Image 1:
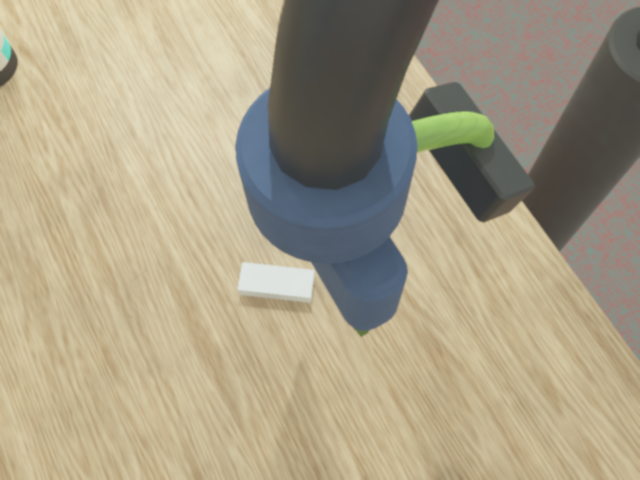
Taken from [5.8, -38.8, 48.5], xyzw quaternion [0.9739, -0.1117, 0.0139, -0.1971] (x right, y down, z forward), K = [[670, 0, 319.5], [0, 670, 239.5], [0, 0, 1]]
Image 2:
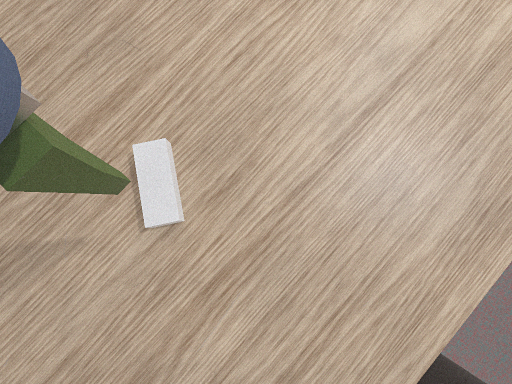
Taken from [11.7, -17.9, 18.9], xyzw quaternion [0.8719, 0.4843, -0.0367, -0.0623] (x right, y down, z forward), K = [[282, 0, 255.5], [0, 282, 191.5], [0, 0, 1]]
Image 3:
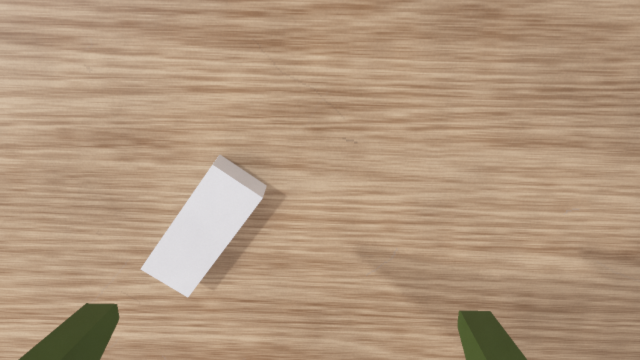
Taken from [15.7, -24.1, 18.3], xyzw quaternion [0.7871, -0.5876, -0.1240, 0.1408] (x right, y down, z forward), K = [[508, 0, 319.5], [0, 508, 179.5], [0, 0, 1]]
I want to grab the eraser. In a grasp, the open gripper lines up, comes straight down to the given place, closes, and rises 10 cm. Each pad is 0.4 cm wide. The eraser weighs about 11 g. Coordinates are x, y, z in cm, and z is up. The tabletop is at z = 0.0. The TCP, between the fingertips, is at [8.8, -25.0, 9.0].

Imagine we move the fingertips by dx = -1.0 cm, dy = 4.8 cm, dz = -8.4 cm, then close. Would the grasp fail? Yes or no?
Yes

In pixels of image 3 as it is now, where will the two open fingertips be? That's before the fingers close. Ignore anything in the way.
[78, 165] and [277, 167]

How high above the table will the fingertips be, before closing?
0.7 cm

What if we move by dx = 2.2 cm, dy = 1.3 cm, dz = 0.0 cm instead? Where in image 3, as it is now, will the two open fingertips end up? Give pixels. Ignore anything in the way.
[72, 207] and [441, 212]

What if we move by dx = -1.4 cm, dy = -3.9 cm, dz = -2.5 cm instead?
[282, 330] and [549, 336]

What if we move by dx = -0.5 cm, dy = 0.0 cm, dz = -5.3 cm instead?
[181, 224] and [415, 227]

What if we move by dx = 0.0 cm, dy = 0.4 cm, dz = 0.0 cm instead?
[99, 305] and [439, 312]

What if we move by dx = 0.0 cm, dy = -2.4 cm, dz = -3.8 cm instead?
[248, 253] and [505, 257]

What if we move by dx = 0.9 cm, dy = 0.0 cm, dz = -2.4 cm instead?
[160, 226] and [449, 231]
